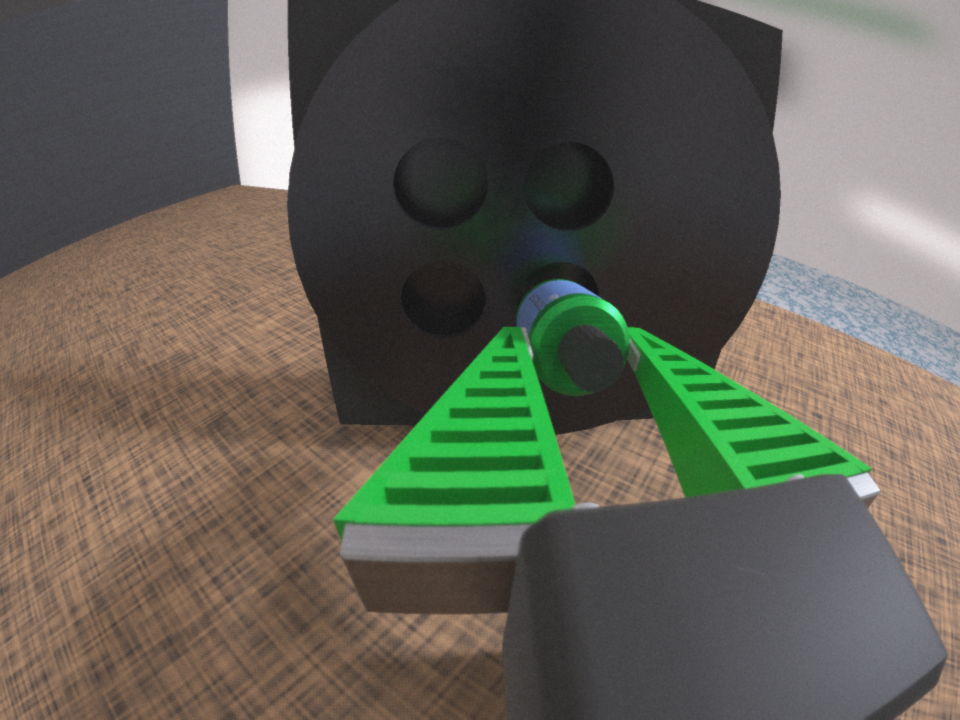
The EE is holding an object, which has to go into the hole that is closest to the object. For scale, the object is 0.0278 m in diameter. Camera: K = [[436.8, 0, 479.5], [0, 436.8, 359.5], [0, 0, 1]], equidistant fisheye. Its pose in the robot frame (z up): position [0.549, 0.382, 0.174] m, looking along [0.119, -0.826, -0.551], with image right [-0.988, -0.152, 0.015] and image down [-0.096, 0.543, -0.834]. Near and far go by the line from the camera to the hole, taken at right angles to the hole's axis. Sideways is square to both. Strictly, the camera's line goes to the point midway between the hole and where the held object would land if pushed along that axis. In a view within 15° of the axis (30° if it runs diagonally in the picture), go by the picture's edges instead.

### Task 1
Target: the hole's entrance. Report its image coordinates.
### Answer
(558, 301)

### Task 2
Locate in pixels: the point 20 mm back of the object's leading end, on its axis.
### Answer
(570, 335)

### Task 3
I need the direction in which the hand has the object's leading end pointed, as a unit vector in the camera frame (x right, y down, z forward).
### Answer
[-0.04, -0.32, 0.95]

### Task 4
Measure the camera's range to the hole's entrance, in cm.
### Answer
15.5 cm

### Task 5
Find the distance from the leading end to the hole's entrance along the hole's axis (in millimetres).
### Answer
9.3

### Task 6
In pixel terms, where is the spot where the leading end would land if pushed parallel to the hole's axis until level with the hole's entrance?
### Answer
(550, 306)

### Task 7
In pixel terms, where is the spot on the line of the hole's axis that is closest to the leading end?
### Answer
(564, 313)

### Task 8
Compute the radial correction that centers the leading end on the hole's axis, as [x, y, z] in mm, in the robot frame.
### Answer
[-2.6, -0.5, 2.3]

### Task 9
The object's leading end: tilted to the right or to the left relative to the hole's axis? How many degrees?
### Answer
7 deg left

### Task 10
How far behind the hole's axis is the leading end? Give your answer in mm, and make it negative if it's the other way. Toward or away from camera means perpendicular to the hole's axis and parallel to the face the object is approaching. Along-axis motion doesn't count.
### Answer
0.8

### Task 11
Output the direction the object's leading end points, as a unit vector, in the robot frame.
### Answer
[0.19, -0.95, -0.26]

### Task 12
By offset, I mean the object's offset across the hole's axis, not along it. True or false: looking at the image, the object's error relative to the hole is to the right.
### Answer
False

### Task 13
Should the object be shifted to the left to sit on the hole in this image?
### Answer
No

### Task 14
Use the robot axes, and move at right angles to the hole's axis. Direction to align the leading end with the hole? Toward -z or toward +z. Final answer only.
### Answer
+z

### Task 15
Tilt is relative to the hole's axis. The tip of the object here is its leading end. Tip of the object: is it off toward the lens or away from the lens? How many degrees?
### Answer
Away from the lens, 13°
